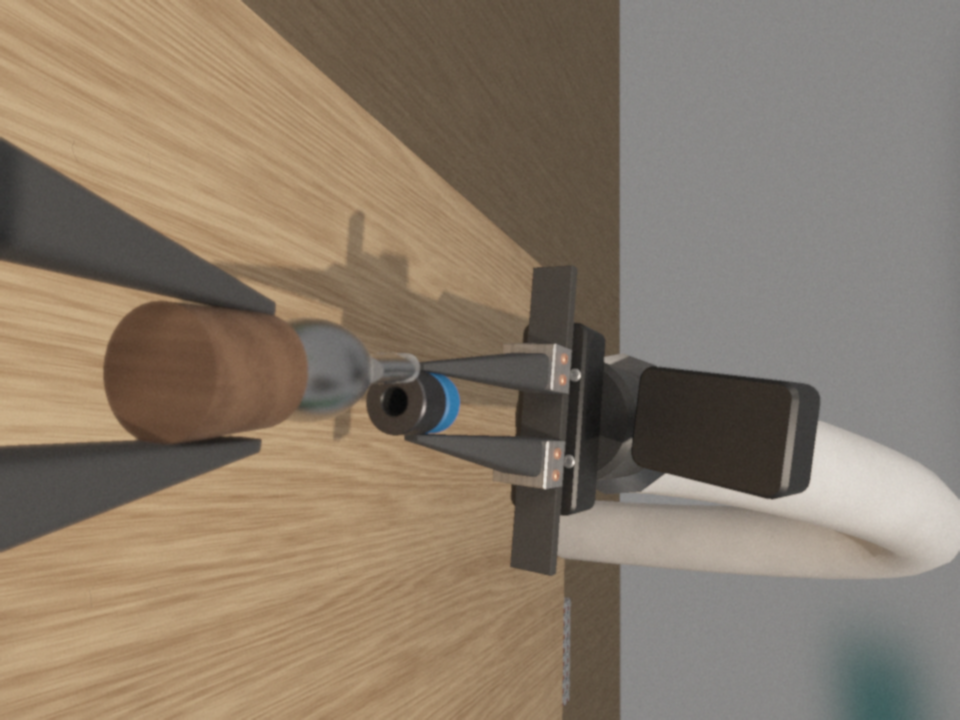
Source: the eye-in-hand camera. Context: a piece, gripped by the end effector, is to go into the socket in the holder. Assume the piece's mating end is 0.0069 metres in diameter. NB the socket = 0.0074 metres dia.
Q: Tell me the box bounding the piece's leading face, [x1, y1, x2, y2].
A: [398, 356, 419, 378]
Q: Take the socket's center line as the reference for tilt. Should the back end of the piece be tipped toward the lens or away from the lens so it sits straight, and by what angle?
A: Away from the lens, 4°
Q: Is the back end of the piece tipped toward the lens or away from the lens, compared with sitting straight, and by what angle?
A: Toward the lens, 4°
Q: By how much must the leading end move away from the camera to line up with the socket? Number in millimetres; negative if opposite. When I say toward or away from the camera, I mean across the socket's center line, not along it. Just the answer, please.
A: 7
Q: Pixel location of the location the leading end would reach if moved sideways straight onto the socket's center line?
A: (380, 401)
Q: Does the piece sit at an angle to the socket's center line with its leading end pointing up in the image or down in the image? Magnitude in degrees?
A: 4 degrees up
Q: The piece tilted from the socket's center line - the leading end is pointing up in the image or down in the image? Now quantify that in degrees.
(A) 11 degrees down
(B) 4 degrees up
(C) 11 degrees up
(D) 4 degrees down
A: B
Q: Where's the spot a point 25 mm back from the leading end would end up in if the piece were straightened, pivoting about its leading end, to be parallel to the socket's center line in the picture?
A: (350, 358)
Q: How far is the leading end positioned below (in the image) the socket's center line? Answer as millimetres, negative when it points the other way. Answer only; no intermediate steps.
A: -9
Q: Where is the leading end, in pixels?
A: (409, 367)
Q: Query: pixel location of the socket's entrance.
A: (394, 401)
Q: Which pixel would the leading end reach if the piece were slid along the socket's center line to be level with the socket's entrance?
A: (421, 369)
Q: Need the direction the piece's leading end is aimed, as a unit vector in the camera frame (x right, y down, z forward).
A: [0.31, 0.00, 0.95]
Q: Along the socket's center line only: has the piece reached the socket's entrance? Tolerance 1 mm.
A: no
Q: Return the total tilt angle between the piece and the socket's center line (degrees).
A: 6
